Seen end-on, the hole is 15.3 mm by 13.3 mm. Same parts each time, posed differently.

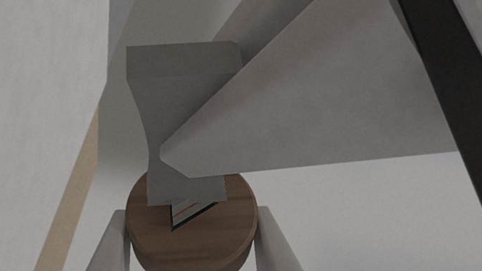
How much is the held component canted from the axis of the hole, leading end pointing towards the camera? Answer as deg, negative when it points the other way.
0
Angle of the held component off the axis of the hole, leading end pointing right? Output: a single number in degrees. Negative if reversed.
0
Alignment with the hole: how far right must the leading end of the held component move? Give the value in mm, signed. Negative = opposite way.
0.0

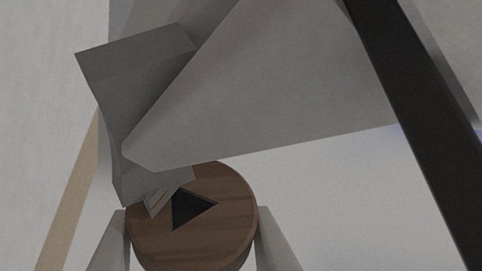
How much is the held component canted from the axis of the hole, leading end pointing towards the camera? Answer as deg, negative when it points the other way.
-1
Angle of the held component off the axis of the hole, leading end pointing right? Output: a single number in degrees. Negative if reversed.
0
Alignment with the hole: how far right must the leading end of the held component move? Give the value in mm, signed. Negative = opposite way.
8.9

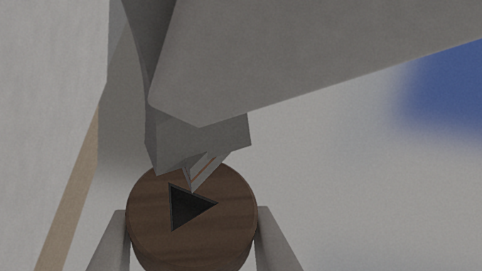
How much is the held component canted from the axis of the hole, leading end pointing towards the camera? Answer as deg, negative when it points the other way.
-3
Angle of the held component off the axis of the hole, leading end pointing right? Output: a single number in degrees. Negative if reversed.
2
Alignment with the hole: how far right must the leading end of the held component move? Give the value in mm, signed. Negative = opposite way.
-3.5

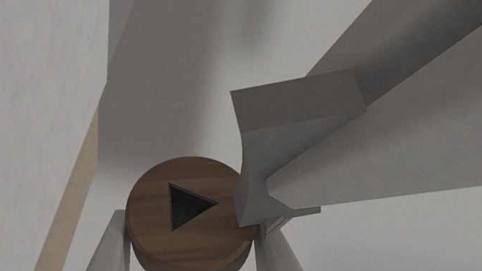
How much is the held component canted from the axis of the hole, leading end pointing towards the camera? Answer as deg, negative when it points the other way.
-8
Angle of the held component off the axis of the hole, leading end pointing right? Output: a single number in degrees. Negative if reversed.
4
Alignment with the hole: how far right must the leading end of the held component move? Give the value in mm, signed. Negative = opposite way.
-26.1

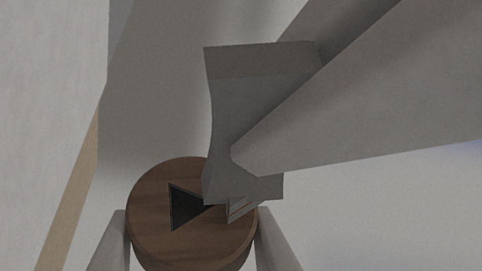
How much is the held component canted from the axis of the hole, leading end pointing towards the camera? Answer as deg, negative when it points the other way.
-1
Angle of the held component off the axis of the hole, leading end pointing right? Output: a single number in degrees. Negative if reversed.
0
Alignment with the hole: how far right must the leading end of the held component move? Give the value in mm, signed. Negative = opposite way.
-15.9

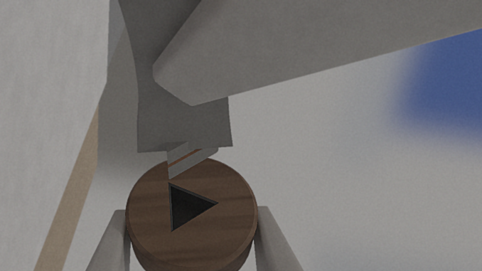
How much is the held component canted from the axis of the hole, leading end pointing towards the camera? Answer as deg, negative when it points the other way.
0
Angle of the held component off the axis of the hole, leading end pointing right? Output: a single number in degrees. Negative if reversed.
0
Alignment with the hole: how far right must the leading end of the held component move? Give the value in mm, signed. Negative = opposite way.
0.0

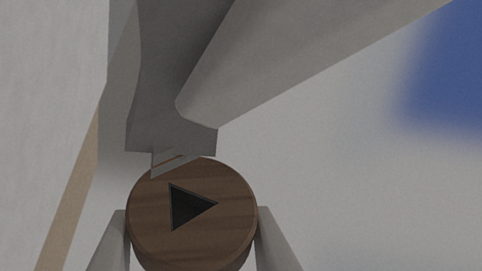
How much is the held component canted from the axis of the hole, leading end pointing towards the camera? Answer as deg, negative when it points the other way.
-4
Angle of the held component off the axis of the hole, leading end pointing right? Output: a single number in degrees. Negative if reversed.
-9
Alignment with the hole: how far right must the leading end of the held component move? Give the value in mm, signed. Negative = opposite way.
4.6
